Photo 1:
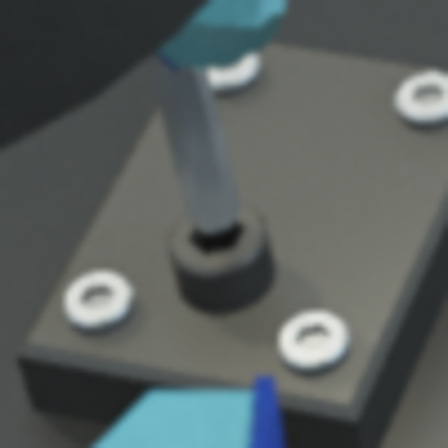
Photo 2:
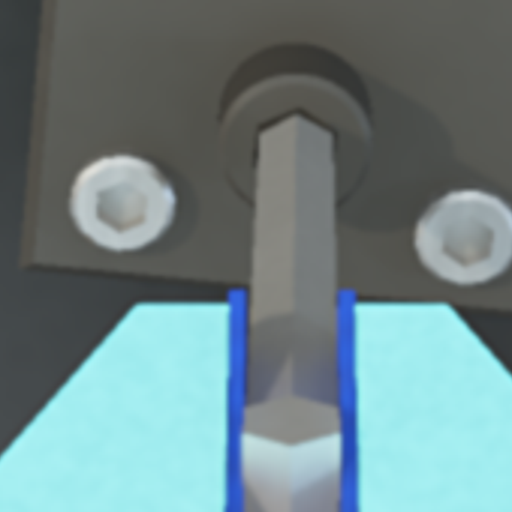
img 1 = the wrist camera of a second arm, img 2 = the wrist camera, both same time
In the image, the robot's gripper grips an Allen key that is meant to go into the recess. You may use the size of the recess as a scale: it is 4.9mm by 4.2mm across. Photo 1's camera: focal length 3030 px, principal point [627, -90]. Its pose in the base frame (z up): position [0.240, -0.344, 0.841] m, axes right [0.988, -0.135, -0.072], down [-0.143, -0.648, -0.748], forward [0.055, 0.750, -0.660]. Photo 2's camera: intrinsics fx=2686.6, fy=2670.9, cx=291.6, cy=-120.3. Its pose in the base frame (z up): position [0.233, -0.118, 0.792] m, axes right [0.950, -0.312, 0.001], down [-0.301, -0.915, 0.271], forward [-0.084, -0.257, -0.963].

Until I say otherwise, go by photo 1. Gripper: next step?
Turn the Allen key 6 degrees clockwise, as seen from its back end. Then slide it straight in.
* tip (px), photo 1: [215, 216]
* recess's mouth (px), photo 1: [216, 234]
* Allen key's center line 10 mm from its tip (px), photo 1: [194, 131]
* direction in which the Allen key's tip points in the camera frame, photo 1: [0.08, 0.75, 0.66]
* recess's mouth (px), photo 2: [295, 149]
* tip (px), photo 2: [296, 152]
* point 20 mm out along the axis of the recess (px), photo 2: [296, 308]
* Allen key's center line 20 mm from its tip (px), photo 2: [293, 313]
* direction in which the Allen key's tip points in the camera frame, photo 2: [0.01, -0.27, 0.96]
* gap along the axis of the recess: 2 mm
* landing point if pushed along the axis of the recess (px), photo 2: [296, 140]
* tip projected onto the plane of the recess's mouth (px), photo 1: [218, 229]
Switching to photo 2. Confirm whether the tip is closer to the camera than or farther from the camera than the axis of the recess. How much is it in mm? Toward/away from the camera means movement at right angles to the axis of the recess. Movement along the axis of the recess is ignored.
1 mm closer
